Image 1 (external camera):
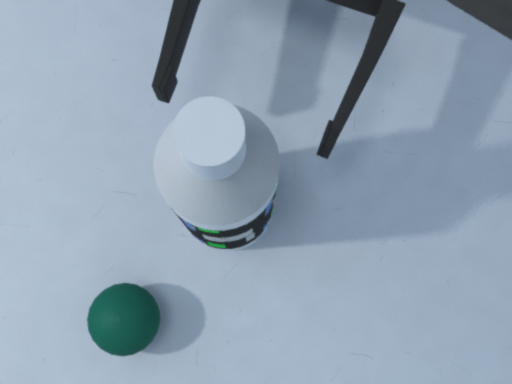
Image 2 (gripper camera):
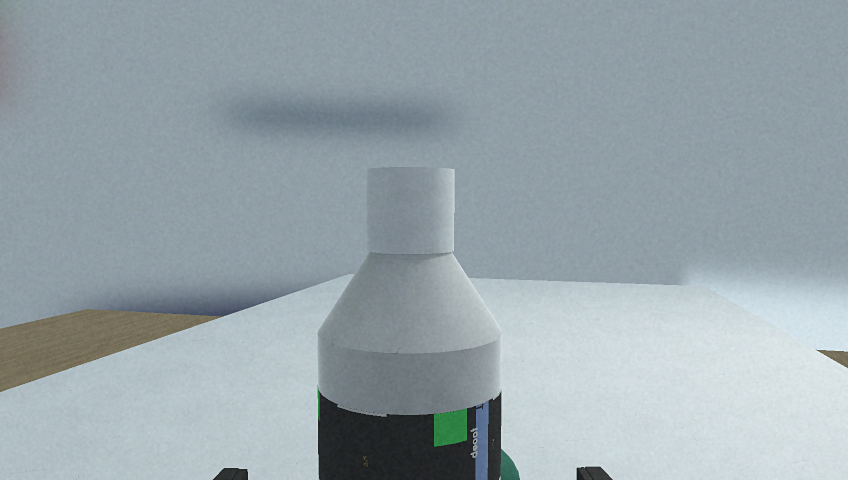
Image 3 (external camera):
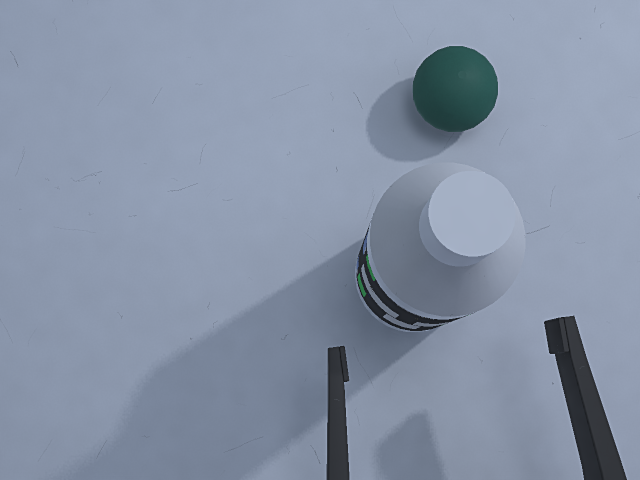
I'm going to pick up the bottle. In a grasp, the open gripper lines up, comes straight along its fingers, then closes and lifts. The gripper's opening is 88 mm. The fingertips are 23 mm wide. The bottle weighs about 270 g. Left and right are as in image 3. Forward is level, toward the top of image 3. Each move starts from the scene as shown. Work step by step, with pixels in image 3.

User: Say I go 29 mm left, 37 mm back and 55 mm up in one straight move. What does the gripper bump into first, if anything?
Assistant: Path of the gripper's tip: (447, 333) to (391, 432)
Height above the table: 79 mm to 134 mm
Nothing is in the way.
Answer: Nothing

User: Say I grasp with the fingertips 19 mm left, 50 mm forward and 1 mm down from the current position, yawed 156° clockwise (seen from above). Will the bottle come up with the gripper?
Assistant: Open fingertips: (313, 269) and (486, 165)
Their height above the table: 78 mm
Way in: clear.
The fingers overlap it by 9 mm from their tips.
They meet a corner or a slope.
That's too steep for friction to hold.
Answer: No
